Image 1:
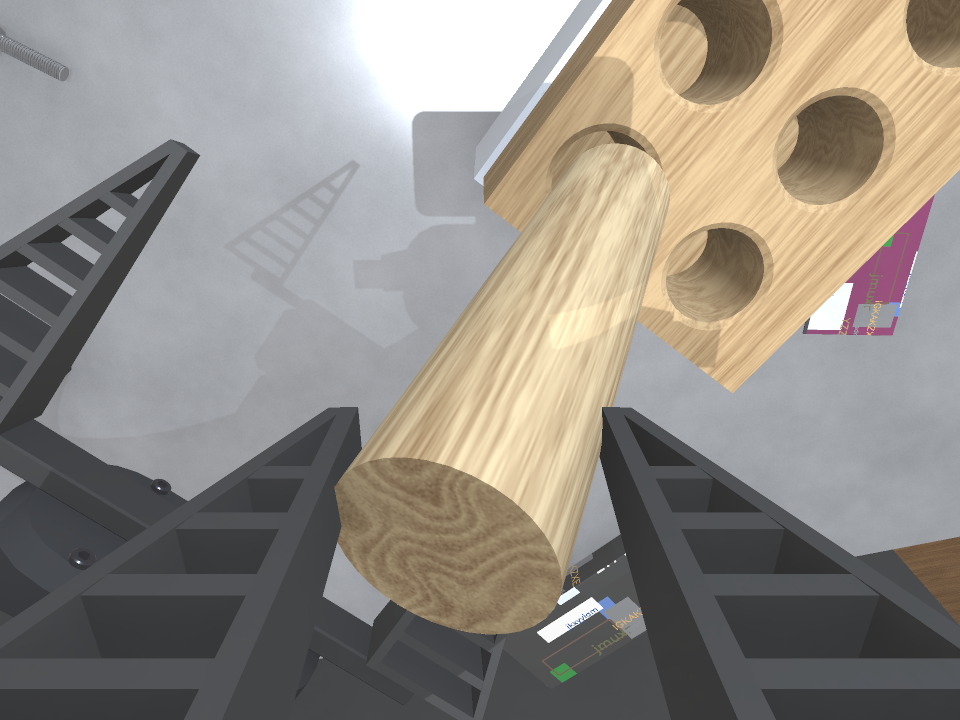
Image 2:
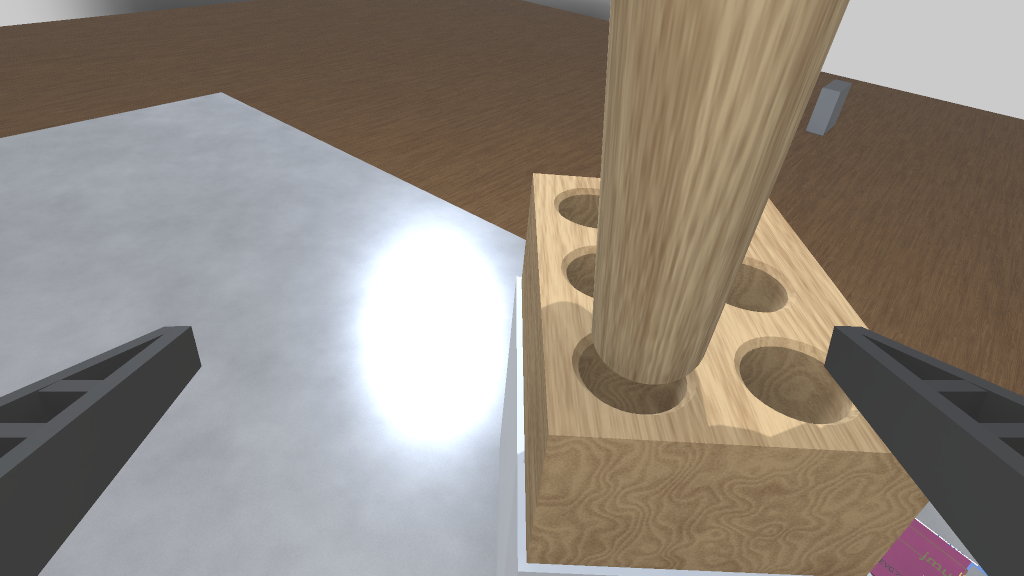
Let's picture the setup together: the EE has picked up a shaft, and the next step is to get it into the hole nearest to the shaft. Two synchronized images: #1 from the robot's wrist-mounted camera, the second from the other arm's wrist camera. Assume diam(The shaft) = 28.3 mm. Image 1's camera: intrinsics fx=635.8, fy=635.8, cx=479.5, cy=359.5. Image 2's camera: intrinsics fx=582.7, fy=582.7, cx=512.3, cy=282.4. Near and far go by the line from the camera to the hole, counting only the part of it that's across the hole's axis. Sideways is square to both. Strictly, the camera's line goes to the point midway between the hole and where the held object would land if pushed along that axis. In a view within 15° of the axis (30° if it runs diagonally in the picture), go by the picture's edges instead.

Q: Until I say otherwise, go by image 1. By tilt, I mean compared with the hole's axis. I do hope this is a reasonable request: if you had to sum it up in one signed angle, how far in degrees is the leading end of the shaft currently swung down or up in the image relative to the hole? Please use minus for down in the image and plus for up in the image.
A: +10.4°
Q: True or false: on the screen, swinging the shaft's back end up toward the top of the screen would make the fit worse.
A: False
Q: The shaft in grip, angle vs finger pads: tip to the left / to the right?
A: right
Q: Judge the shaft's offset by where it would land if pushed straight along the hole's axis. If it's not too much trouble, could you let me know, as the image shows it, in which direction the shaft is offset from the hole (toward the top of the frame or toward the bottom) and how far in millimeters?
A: Toward the bottom of the frame, 1.3 mm
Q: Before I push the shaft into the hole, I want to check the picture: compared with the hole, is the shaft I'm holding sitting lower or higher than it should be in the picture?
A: lower
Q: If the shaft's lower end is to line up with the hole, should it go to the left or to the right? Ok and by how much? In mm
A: left, 0.2 mm
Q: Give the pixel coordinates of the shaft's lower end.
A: (613, 199)
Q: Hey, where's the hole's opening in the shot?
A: (604, 186)
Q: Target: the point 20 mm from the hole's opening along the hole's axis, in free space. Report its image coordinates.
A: (618, 198)
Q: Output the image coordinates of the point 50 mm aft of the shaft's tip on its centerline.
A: (571, 284)
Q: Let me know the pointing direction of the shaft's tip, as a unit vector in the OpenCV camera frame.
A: [0.33, -0.54, 0.78]
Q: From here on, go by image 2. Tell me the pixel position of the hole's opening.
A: (633, 367)
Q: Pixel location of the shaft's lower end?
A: (648, 332)
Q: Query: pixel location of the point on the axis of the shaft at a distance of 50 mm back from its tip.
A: (679, 193)
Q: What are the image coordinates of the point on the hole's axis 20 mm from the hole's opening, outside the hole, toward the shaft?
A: (650, 307)
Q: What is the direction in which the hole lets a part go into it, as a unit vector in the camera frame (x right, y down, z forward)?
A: [-0.08, 0.81, 0.58]
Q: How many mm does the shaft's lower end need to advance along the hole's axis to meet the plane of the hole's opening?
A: 13.1 mm
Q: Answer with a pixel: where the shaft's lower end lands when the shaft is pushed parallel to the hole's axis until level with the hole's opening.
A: (638, 370)
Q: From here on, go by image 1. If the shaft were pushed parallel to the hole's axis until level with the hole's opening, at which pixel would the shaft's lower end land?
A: (604, 191)
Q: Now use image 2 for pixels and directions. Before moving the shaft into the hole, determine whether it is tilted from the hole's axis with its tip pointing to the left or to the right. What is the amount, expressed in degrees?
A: right, 1.7°
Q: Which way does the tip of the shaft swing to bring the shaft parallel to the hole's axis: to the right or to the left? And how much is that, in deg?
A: left, 1.7°
